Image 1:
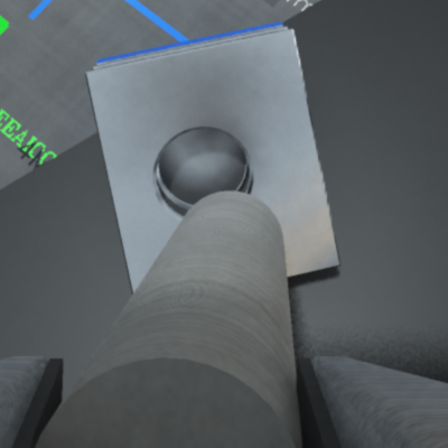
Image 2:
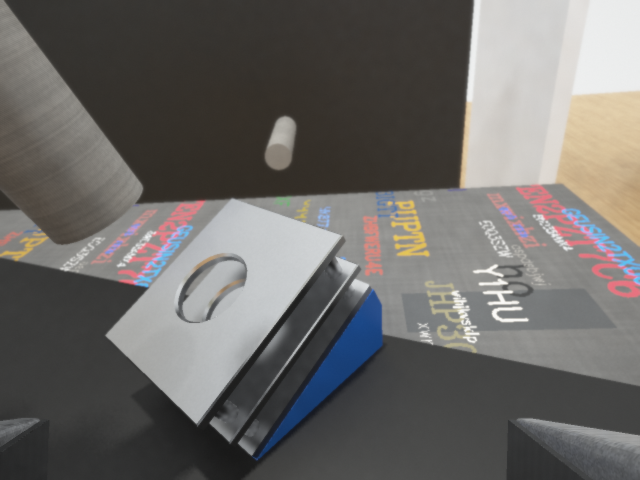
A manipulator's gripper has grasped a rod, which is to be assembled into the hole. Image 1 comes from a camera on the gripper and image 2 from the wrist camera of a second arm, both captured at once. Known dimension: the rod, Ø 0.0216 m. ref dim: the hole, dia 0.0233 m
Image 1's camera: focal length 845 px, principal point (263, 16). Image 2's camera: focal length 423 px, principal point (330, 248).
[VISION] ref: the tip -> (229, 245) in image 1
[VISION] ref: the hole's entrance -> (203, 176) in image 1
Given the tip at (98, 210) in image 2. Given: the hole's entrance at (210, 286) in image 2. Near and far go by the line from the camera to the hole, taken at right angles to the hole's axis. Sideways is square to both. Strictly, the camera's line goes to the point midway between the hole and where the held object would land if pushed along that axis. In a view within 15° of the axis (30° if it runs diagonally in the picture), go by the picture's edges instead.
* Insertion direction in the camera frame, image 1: [-0.08, -0.03, 1.00]
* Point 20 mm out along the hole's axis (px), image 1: (204, 196)
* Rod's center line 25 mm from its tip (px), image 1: (222, 273)
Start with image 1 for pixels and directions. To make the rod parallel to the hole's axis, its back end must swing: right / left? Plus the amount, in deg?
5 degrees right
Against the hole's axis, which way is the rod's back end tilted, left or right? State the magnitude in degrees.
5 degrees left
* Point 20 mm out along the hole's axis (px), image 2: (168, 244)
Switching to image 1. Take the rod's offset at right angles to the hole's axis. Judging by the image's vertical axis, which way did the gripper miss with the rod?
Down
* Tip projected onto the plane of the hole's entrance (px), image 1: (222, 196)
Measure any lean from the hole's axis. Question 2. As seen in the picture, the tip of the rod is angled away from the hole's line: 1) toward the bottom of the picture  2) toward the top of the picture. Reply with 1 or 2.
1
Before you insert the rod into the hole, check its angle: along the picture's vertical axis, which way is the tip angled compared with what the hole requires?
Down
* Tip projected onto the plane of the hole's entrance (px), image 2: (204, 305)
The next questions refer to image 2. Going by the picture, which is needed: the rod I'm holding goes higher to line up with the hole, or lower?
higher
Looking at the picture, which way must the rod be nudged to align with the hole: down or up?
Up
